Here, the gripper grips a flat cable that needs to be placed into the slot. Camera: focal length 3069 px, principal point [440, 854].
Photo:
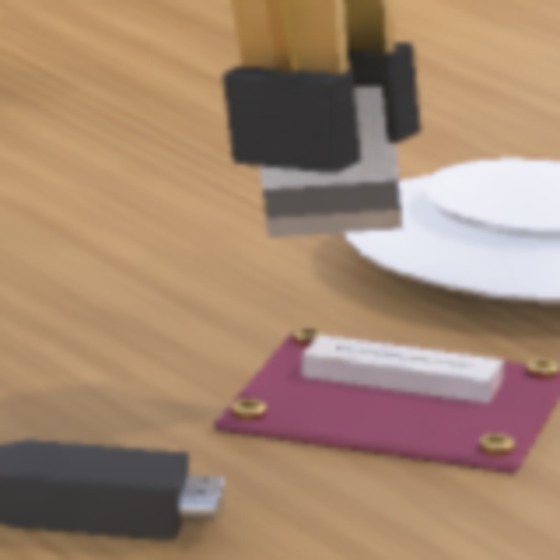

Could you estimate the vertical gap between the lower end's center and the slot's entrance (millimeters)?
23
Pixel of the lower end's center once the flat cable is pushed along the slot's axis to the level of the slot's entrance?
[330, 342]
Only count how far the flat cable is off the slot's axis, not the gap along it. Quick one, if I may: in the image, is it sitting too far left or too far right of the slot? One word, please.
left
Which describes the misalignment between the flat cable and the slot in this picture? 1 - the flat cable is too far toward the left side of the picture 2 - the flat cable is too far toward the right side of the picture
1
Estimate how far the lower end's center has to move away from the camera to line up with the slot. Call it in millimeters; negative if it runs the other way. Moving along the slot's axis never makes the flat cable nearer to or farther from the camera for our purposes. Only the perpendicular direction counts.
-6
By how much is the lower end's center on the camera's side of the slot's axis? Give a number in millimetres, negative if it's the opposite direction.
-6
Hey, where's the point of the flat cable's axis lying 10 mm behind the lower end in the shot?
[330, 184]
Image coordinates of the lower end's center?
[335, 233]
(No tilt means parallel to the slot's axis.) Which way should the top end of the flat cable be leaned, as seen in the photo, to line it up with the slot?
Right
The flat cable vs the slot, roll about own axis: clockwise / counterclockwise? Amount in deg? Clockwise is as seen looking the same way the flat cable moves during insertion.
9 degrees counterclockwise
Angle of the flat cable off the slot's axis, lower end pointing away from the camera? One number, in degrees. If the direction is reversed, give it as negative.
-1
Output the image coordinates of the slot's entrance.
[403, 356]
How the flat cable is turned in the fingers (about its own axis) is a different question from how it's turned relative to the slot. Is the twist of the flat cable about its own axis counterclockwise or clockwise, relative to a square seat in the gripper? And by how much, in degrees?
29 degrees counterclockwise
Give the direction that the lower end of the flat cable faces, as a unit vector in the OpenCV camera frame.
[0.09, 0.88, 0.47]
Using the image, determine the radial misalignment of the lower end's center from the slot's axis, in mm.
16
